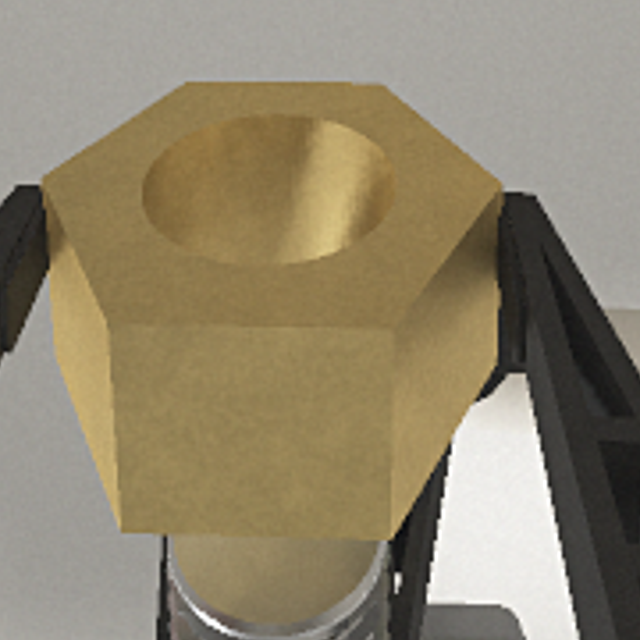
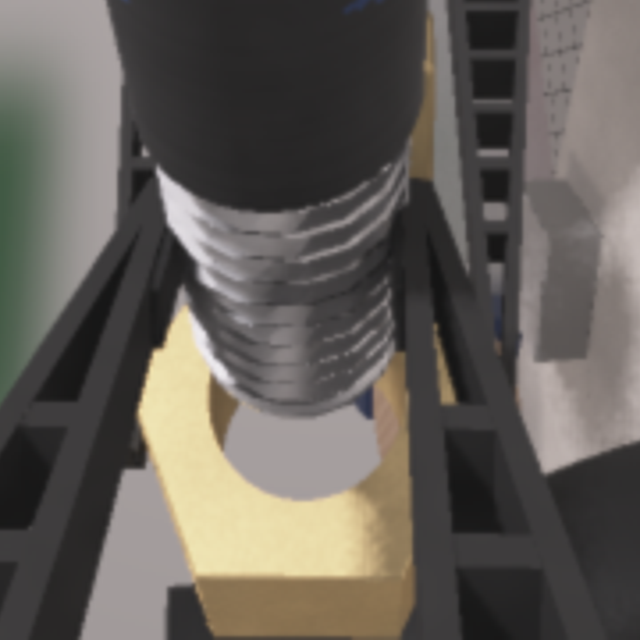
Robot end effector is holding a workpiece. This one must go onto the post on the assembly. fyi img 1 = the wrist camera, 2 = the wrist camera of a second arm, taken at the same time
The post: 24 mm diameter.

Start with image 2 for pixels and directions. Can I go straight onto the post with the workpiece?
Yes. It's lined up and straight, so guide it straight on.
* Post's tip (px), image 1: (277, 519)
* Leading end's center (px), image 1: (274, 361)
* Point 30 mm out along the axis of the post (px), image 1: (272, 270)
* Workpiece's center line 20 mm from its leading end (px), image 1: (269, 184)
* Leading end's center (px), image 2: (307, 385)
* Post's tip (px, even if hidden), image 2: (300, 306)
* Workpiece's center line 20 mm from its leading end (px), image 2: (313, 452)
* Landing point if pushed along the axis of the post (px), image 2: (300, 306)
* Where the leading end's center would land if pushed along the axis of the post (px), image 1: (277, 520)

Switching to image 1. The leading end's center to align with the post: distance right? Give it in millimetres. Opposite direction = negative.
0
